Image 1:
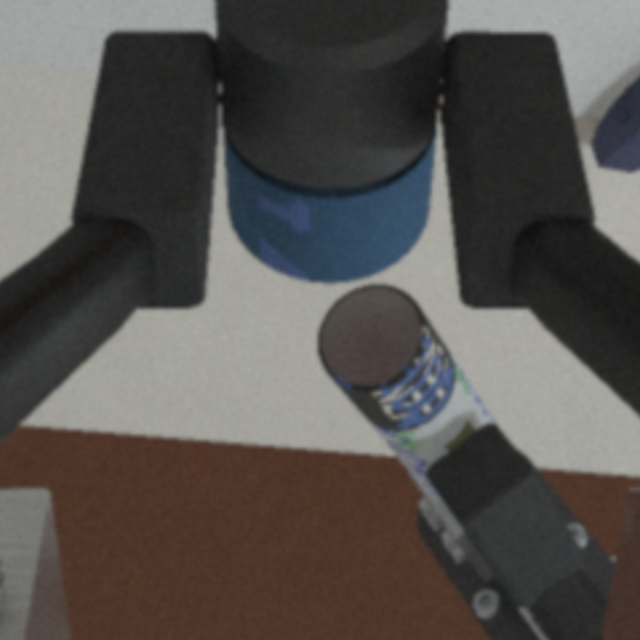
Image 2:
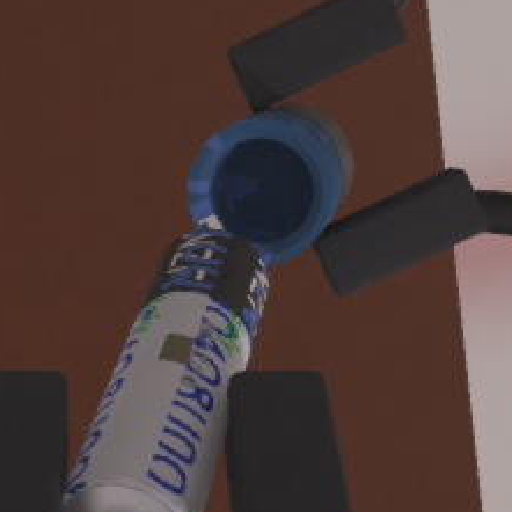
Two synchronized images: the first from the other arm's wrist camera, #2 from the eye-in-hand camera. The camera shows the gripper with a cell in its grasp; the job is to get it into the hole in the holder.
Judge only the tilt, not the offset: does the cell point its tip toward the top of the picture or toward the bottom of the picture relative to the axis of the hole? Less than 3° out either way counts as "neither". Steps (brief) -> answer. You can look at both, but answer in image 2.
Tip at (214, 275)
30 mm back along its center line: (164, 415)
If it were straight, that would be at (162, 327)
The difference has a component of 91.9 px toward the bottom of the picture
At about 8.76 px/mm, that's 91.9 / 8.76 = 10.5 mm
Its back end leans asin(10.5 / 30) = 20° that way, so its tip points toward the top of the picture
Answer: Up

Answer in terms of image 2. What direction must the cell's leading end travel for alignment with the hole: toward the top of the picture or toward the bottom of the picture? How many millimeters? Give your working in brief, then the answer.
Tip at (214, 275), hole at (259, 192)
Gap along the axis ≈ 32.2 mm
Pushed straight in, it lands at (254, 235)
Its miss has a component of 42.6 px toward the bottom of the picture
Scale that way ≈ 6.64 px/mm
Offset = 42.6 / 6.64 = 6.4 mm
Answer: Up, 6.4 mm
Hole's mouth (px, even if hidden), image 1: (328, 198)
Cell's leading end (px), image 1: (370, 335)
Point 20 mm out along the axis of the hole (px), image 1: (327, 303)
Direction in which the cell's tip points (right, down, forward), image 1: [-0.30, -0.52, -0.80]
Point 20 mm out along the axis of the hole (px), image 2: (236, 212)
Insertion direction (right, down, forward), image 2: [0.24, -0.27, 0.93]
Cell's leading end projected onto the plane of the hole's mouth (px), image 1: (379, 174)

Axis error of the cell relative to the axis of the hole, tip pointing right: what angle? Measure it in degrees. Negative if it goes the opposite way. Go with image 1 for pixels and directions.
-18

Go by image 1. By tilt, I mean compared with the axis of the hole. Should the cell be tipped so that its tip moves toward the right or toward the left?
Its tip should move toward the right.

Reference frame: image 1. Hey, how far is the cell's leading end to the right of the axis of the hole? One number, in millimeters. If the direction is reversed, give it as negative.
5.4

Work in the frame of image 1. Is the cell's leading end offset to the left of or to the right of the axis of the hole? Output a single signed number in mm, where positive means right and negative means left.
5.4
